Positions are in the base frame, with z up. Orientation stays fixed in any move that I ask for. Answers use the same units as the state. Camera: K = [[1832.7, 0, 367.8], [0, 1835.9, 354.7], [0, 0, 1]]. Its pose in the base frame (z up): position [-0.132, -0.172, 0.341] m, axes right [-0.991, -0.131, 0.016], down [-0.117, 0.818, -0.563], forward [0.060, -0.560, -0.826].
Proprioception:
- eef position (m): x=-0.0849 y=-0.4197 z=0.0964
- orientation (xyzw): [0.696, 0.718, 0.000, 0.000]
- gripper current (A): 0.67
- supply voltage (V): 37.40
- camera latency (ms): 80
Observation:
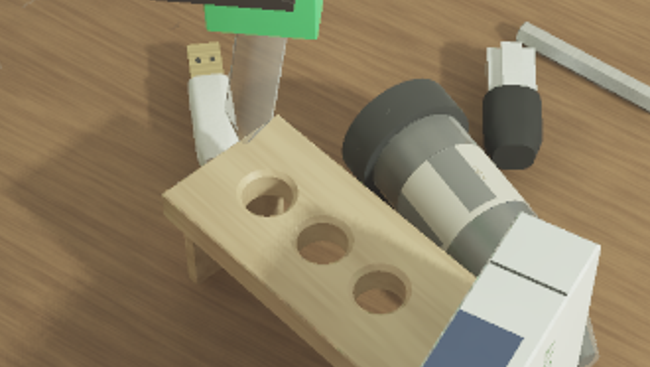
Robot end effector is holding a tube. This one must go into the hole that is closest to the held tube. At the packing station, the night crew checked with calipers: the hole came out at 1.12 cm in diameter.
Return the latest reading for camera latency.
80 ms

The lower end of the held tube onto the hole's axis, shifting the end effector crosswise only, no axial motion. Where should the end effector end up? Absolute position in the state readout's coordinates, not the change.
x=-0.0886 y=-0.4224 z=0.0964

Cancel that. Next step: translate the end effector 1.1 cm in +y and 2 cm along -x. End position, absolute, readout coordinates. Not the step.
x=-0.1049 y=-0.4087 z=0.0964
